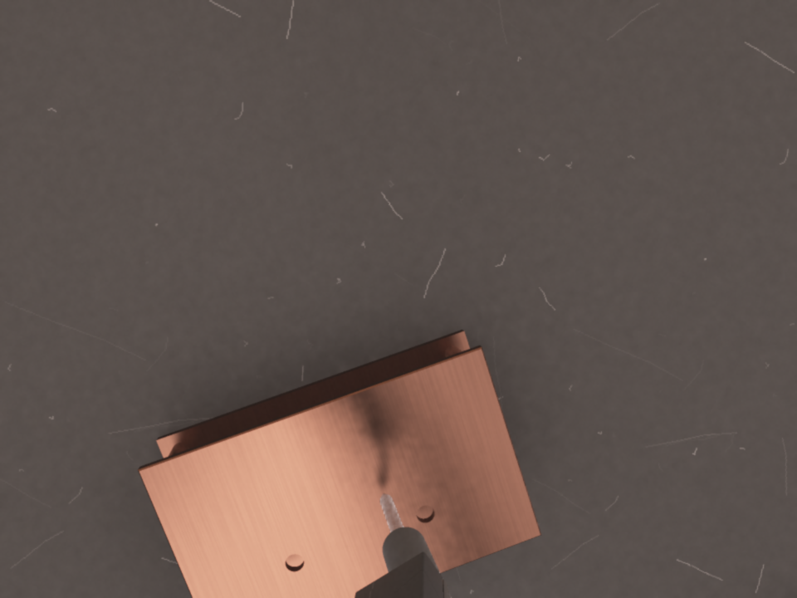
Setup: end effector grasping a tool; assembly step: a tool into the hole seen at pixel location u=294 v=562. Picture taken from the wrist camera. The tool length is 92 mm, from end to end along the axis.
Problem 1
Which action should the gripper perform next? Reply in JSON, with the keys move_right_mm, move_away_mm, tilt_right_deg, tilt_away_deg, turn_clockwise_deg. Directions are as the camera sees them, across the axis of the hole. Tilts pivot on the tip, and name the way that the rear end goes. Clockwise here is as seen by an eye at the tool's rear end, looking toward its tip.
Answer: {"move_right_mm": -26.0, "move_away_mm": 18.2, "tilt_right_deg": -2, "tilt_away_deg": 4, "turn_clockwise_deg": 0}
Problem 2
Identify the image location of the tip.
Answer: x=383, y=493
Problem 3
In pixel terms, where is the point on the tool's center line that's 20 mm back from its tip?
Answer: x=394, y=522
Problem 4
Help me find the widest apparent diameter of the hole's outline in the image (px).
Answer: 19
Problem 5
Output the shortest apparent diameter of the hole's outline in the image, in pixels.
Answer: 17
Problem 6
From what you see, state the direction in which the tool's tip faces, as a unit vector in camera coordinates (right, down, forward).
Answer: [-0.15, -0.08, 0.99]
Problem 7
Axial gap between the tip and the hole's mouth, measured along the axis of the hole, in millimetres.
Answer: 1.9 mm
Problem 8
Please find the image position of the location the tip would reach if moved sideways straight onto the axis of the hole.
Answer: x=294, y=566
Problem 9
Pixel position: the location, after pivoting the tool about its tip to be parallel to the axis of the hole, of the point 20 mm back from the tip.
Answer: x=391, y=527
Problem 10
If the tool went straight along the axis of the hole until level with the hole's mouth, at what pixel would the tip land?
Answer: x=382, y=491
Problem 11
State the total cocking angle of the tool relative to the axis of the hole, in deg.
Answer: 4
